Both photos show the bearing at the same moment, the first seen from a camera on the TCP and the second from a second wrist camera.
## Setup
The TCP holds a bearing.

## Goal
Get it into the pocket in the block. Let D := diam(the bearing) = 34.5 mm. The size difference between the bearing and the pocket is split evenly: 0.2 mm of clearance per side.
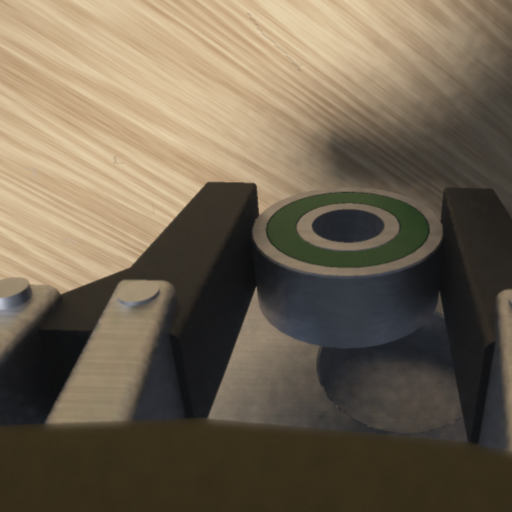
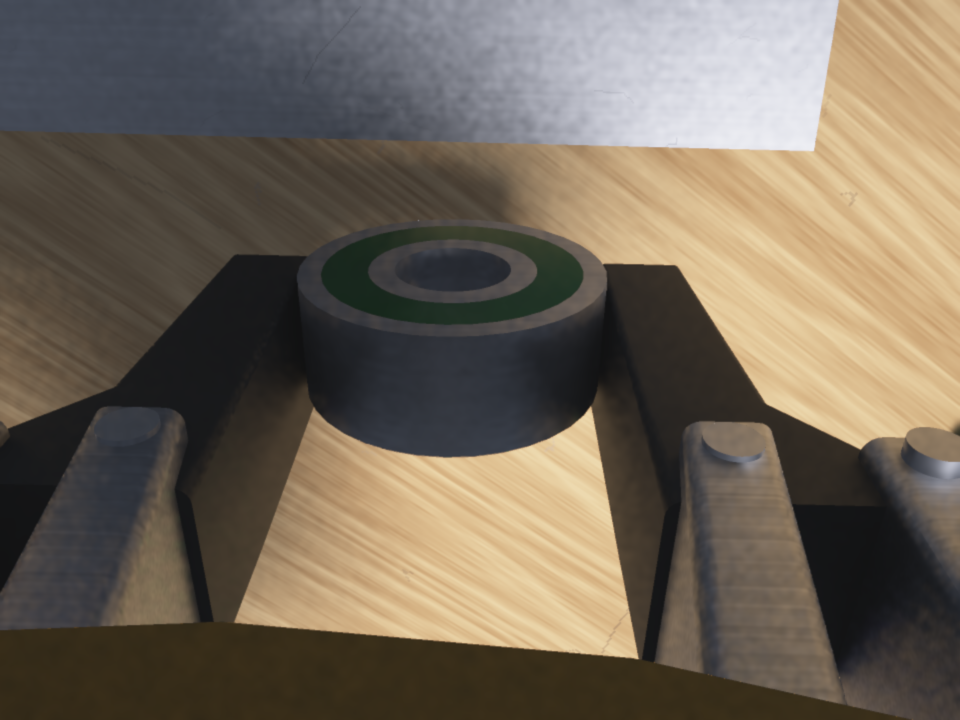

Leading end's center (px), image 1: (348, 289)
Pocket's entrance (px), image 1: (401, 360)
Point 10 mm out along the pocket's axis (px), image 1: (404, 325)
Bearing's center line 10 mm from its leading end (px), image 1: (348, 244)
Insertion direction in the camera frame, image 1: [-0.02, 0.81, 0.58]
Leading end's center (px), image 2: (452, 268)
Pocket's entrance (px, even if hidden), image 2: (346, 97)
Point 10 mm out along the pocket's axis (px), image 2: (350, 194)
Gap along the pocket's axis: 18.3 mm
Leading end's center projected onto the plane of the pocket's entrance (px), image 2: (454, 99)
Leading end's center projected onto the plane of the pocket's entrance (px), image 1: (348, 355)

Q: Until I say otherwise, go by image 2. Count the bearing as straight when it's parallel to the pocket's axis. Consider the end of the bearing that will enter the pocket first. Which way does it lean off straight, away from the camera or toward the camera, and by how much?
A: Toward the camera, 6°

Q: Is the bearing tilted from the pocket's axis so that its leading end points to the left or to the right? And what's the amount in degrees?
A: Left, 1°

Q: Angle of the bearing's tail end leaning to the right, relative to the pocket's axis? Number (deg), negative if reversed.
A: 1

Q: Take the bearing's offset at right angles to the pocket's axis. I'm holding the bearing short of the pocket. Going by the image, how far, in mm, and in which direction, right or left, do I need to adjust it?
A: 11.2 mm, left

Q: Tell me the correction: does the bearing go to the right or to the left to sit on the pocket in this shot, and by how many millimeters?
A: To the left, 11.2 millimeters
